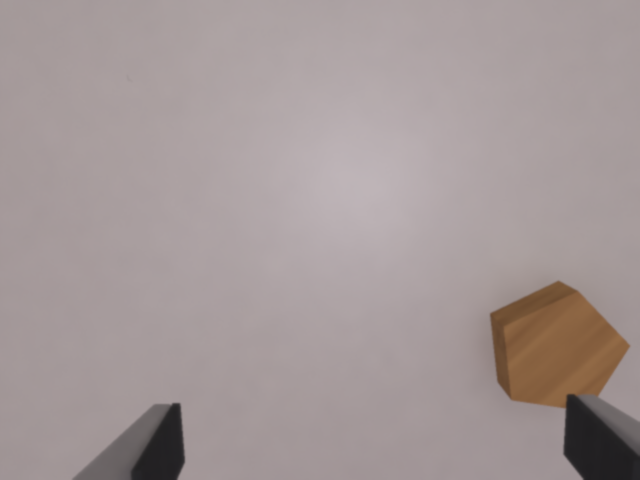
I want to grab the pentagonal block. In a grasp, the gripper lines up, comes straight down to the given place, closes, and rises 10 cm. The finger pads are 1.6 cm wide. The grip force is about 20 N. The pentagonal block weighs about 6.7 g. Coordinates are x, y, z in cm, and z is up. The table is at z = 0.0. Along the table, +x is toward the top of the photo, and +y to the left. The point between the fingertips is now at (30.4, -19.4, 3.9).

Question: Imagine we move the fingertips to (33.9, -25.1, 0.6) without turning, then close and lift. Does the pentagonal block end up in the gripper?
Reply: No.
